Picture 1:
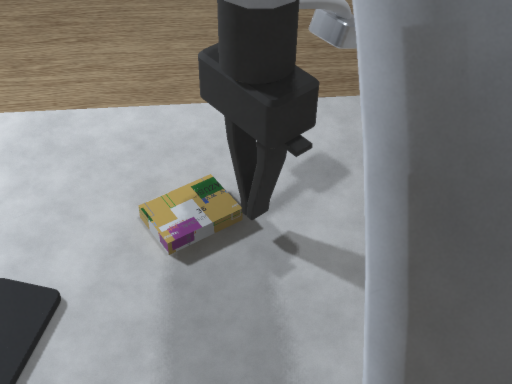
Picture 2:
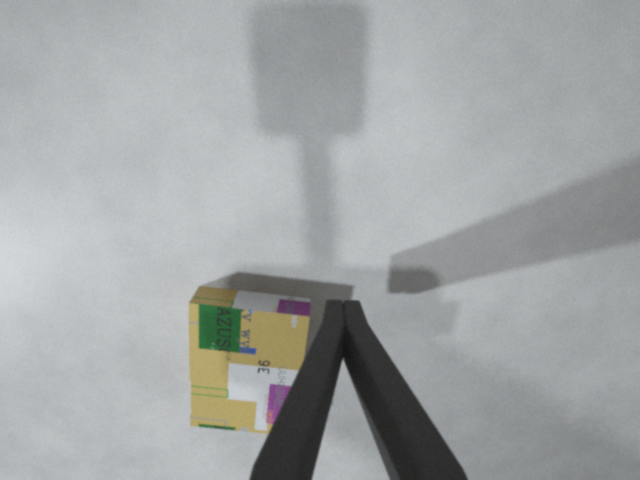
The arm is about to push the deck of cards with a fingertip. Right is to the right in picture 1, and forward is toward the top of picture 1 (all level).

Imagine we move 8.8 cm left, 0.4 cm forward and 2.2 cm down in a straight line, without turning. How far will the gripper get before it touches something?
About 2.8 cm
